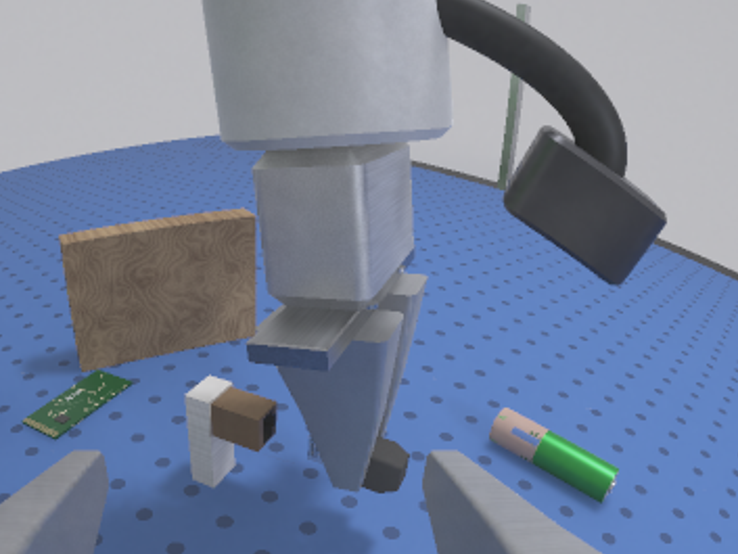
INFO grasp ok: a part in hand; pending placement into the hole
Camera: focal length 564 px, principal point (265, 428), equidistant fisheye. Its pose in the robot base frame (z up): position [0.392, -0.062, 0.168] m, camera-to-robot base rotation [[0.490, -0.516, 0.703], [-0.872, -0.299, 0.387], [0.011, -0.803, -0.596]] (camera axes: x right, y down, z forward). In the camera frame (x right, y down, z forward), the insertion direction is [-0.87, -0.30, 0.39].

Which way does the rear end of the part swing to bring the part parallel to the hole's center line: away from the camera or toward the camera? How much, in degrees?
0°
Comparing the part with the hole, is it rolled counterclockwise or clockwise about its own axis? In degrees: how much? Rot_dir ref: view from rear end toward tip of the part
Can't tell exactly from this view: probably between 4° clockwise and 27° counterclockwise. A closer look or another angle would help.
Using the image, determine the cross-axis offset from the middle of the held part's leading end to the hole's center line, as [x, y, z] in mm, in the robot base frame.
[0.0, 0.0, 0.0]
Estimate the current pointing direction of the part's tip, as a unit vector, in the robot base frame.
[0.00, 1.00, 0.00]
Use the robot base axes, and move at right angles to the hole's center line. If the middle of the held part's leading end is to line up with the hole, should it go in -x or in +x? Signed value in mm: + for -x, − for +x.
0.0
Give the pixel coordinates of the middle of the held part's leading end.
(311, 442)
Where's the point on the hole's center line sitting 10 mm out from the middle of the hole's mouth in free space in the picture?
(291, 434)
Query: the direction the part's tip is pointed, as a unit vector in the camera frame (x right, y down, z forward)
[-0.87, -0.30, 0.39]
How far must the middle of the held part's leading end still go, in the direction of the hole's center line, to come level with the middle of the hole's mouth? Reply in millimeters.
18.6 mm
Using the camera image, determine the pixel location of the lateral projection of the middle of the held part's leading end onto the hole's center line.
(311, 441)
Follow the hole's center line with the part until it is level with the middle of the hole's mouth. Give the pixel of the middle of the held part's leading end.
(268, 427)
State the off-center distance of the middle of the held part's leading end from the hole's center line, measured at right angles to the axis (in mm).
0.0 mm
